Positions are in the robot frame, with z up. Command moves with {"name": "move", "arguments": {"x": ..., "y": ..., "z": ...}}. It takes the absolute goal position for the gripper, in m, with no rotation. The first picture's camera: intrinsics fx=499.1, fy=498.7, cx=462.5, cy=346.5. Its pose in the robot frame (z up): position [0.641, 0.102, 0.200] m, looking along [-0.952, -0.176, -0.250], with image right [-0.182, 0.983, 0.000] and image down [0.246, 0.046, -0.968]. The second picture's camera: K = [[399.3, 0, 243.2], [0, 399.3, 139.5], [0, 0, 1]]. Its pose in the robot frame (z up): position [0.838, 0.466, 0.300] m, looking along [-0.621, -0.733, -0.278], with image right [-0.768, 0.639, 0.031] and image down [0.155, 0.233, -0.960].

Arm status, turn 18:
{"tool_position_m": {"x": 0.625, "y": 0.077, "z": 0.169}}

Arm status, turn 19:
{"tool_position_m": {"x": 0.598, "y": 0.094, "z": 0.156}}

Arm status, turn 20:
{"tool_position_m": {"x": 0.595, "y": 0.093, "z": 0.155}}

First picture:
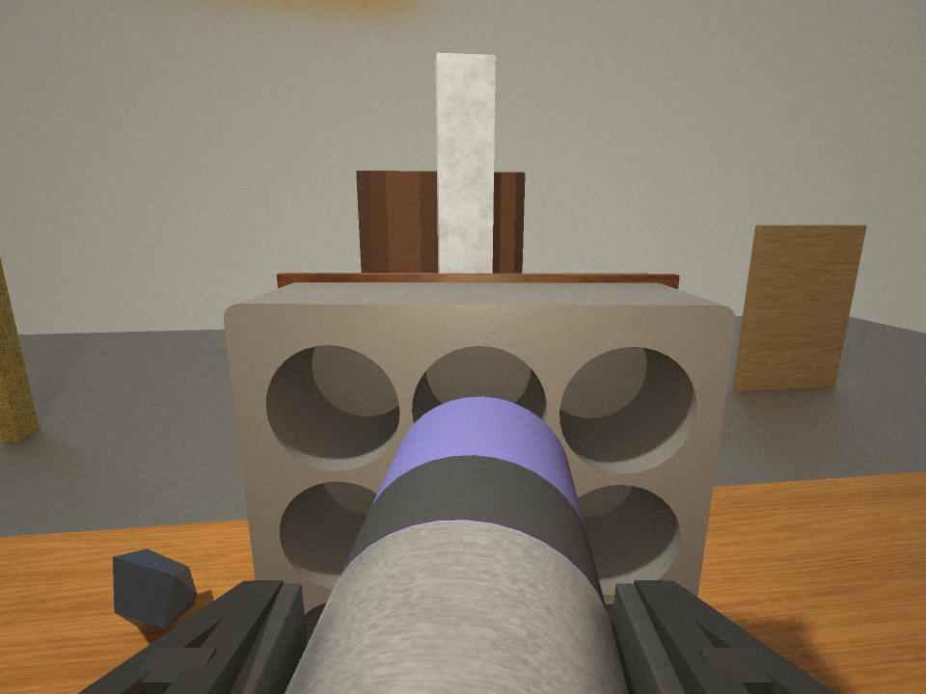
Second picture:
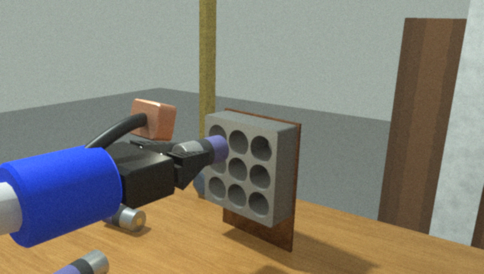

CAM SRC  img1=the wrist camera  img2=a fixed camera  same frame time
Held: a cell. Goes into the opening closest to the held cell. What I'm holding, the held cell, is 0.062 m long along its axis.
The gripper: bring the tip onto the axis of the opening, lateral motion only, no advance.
{"name": "move", "arguments": {"x": 0.595, "y": 0.093, "z": 0.155}}
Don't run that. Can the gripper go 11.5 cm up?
{"name": "move", "arguments": {"x": 0.595, "y": 0.093, "z": 0.270}}
